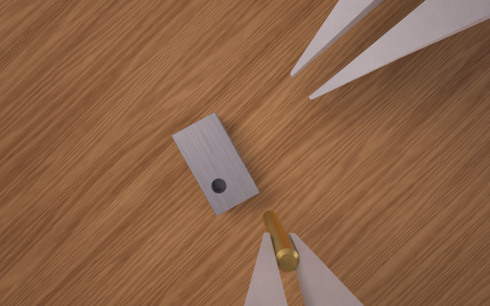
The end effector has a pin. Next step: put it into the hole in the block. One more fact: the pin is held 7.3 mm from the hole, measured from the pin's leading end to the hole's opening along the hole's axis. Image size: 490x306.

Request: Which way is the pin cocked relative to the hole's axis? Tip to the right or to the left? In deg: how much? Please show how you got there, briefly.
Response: Tip at (269, 217)
50 mm back along its center line: (285, 256)
If it were straight, that would be at (285, 256)
The difference has a component of 0.0 px to the left
At about 2.33 px/mm, that's 0.0 / 2.33 = 0.0 mm
Its tail end leans asin(0.0 / 50) = 0° that way
Answer: 0 degrees
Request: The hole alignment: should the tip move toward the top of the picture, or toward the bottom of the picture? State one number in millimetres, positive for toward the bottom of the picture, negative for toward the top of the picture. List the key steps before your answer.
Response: Tip at (269, 217), hole at (218, 186)
Gap along the axis ≈ 7.3 mm
Pushed straight in, it lands at (268, 214)
Its miss has a component of 28.3 px toward the bottom of the picture
Scale that way ≈ 1.41 px/mm
Offset = 28.3 / 1.41 = 20.1 mm
Answer: -20.1
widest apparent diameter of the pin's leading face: 11 px
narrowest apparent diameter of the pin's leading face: 11 px
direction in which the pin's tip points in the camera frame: [-0.02, -0.02, 1.00]
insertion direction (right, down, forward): [-0.02, -0.02, 1.00]
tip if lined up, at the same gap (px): (217, 188)
